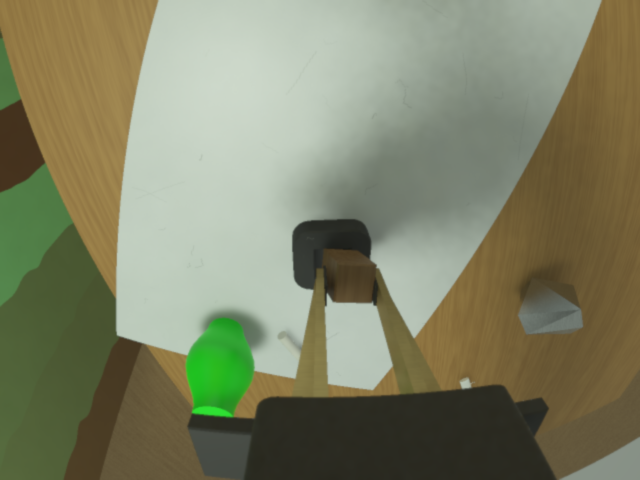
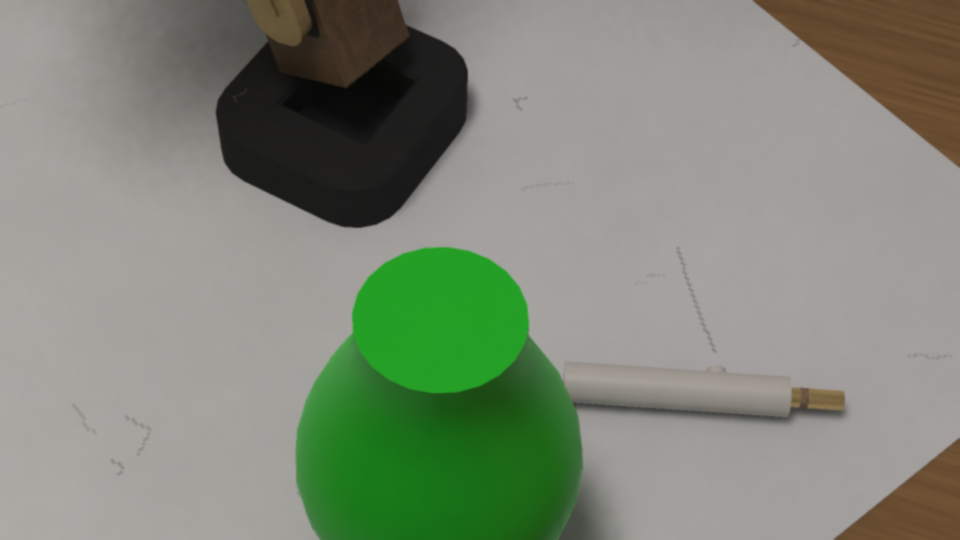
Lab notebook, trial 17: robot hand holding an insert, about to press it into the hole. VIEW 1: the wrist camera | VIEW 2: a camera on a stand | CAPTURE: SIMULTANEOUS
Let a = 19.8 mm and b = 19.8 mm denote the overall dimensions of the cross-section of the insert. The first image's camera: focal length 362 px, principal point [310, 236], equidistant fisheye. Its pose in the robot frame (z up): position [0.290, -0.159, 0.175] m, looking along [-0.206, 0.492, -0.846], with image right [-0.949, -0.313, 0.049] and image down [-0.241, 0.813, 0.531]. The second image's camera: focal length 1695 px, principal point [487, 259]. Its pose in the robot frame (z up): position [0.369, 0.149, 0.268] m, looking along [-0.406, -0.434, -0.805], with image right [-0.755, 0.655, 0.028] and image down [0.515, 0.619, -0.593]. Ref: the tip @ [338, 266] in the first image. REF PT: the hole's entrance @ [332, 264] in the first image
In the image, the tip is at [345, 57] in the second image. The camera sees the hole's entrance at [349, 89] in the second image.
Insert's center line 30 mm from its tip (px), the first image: [351, 280]
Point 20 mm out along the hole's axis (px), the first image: [335, 285]
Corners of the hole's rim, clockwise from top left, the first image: [315, 250], [350, 249], [348, 276], [315, 278]
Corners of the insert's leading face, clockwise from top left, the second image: [287, 73], [345, 28], [405, 40], [346, 88]
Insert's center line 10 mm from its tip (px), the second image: [330, 16]
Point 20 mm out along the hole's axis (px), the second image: [345, 22]
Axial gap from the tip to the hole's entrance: 6 mm
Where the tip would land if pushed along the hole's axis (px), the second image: [347, 76]
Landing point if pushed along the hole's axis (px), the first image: [337, 260]
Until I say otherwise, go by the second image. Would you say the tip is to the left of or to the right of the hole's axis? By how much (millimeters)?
0 mm
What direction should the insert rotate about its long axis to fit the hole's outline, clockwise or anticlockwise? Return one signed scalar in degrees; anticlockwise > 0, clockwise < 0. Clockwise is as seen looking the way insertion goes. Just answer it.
+8.3
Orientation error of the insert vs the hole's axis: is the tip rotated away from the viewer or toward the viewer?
Toward
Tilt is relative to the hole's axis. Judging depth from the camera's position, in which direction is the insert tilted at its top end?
Away from the camera's position
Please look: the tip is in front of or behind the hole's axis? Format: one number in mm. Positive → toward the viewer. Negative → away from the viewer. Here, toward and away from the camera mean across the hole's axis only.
-4
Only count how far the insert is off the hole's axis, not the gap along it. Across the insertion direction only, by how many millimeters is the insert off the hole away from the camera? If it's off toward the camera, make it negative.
+4 mm
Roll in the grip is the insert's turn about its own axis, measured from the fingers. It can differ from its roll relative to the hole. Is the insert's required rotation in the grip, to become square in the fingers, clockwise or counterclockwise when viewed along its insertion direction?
Counterclockwise
